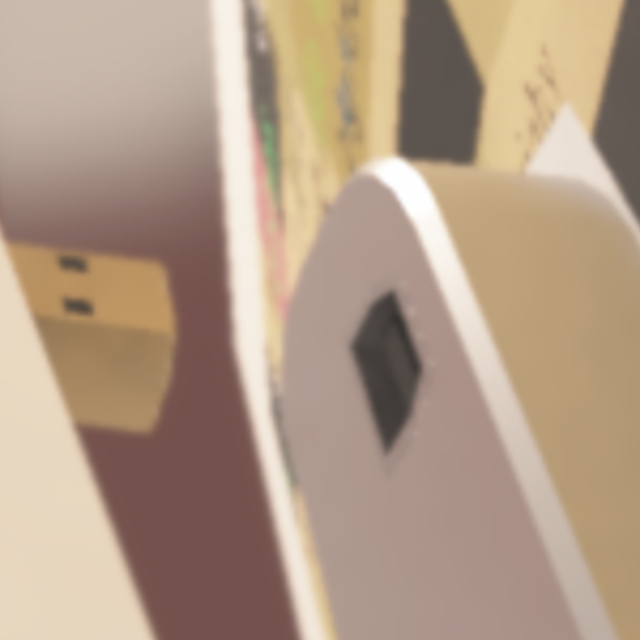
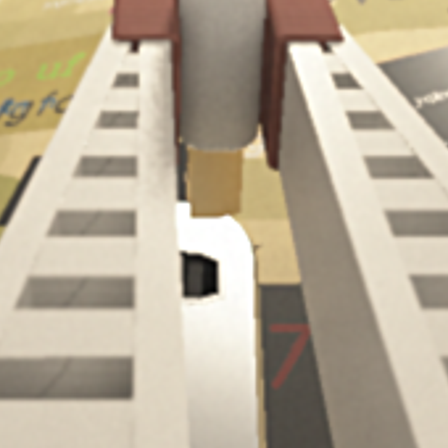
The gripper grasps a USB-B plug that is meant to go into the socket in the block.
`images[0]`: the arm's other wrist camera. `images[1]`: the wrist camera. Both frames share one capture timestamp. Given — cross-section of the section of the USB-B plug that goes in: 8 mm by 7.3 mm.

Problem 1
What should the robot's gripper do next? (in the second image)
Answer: Tilt the USB-B plug's back end 3.0° toward the camera, pivoting on its tip. Twist it 5.8° clockwise, as seen from its back end. Shift the USB-B plug 2.2 mm left and 1.5 mm away from the camera. Then guide it straight in.
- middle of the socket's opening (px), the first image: [388, 363]
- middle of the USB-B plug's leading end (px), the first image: [156, 340]
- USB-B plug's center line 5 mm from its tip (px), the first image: [75, 329]
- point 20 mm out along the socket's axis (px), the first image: [74, 334]
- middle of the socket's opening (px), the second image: [194, 275]
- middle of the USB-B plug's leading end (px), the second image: [212, 199]
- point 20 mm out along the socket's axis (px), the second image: [198, 165]
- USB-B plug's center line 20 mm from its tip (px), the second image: [217, 75]
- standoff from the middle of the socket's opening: 15.6 mm
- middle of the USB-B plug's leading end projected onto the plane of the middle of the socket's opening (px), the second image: [209, 285]
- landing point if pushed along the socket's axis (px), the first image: [407, 363]
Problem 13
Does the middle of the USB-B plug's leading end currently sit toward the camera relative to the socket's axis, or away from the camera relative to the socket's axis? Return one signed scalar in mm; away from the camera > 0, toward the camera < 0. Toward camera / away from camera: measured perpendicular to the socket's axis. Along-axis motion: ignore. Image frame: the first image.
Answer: -2.7
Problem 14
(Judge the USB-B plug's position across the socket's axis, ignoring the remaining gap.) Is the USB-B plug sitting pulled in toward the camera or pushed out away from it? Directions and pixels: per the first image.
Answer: Pulled in toward the camera, 2.7 mm.
